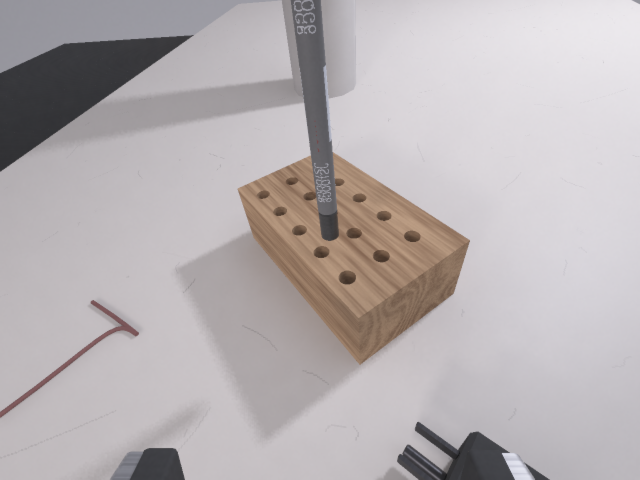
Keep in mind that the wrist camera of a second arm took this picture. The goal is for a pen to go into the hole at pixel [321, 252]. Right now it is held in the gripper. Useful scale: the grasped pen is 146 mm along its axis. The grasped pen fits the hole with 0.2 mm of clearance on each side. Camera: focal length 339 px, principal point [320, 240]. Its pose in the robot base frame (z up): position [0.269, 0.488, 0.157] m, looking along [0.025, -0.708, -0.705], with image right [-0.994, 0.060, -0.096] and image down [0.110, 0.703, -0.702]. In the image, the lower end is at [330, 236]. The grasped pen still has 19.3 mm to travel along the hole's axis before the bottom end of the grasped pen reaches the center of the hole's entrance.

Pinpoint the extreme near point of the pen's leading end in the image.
[331, 240]
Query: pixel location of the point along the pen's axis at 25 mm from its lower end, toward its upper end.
[325, 186]
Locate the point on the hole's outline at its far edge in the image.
[320, 246]
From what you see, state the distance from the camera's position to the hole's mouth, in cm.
15.9 cm
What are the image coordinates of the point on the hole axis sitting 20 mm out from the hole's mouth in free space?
[317, 220]
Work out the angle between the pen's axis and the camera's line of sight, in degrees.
46
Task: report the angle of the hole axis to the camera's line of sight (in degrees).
43
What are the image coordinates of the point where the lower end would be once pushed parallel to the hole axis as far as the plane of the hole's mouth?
[333, 267]
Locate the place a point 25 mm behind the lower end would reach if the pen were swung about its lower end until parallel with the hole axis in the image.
[325, 186]
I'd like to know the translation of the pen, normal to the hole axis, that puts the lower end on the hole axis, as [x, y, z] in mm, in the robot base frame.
[4.8, -9.9, 0.0]
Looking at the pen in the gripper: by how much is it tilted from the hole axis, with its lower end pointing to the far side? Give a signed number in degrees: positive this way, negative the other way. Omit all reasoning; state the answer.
0
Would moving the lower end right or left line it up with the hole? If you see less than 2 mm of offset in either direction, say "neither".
Left
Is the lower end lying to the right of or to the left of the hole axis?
Right
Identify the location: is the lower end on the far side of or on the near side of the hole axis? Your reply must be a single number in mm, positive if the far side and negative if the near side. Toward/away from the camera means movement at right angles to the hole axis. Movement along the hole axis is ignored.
-10.0
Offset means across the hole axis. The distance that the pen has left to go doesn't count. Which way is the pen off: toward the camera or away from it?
Toward the camera, 10.0 mm.
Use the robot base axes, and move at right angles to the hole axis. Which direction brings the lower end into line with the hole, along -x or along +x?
+x
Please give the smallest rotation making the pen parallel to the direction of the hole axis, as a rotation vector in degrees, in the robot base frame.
[0, 0, 0]
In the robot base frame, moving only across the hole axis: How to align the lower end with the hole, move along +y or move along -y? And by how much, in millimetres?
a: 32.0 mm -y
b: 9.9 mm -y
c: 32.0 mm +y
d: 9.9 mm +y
b
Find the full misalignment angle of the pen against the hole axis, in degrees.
0
